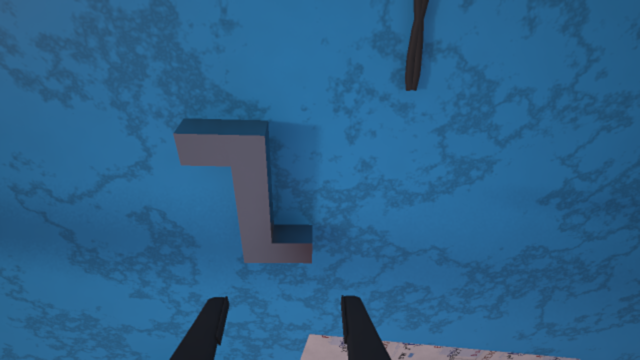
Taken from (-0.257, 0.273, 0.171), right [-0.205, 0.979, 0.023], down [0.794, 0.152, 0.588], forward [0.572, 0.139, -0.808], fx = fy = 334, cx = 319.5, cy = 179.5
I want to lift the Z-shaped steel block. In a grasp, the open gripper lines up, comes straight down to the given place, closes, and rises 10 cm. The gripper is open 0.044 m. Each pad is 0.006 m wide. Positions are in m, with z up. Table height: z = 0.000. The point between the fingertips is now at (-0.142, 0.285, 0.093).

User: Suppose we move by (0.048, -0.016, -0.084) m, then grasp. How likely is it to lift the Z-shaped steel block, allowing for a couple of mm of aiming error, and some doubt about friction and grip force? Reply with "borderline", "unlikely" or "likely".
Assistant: borderline
